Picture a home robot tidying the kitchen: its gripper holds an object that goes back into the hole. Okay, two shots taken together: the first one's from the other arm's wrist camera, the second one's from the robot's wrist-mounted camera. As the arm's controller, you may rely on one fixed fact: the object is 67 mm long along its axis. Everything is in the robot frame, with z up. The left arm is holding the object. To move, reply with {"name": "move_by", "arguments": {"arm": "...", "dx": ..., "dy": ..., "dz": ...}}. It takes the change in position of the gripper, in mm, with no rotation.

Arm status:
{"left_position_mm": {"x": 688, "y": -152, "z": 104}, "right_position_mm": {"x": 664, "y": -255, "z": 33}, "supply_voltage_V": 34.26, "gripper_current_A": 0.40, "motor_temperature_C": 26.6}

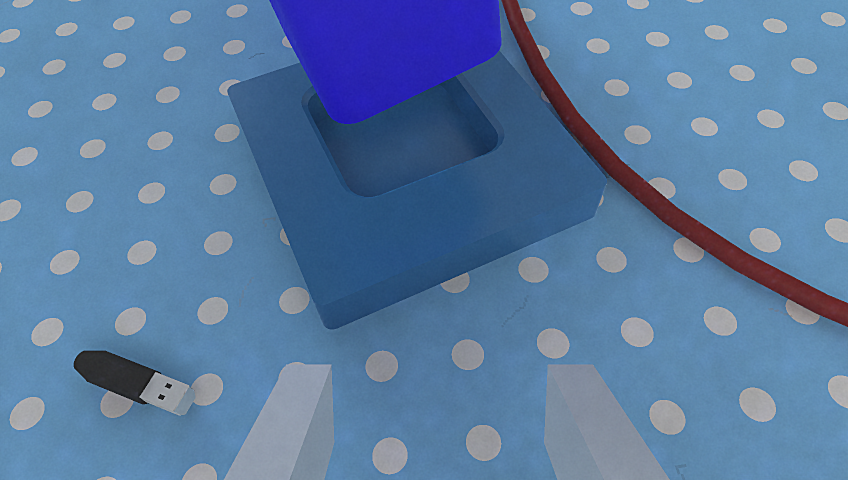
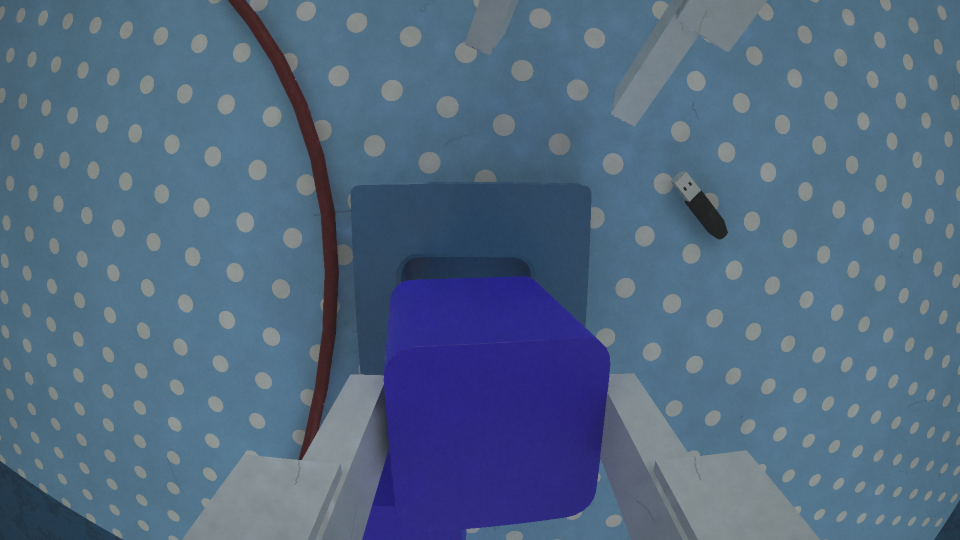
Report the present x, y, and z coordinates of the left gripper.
{"x": 688, "y": -152, "z": 104}
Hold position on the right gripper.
{"name": "move_by", "arguments": {"arm": "right", "dx": 0, "dy": 0, "dz": 0}}
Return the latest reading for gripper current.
0.40 A
